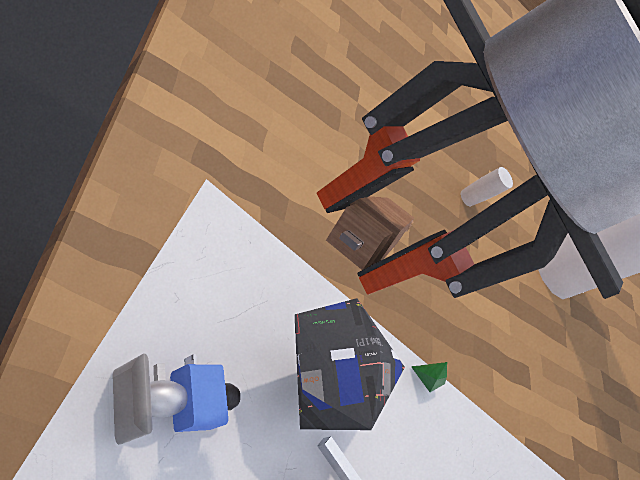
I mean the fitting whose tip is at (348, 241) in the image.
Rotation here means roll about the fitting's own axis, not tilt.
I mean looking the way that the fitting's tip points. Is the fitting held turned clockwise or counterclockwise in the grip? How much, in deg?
Clockwise, 26°
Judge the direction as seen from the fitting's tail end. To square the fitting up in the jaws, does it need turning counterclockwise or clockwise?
Counterclockwise
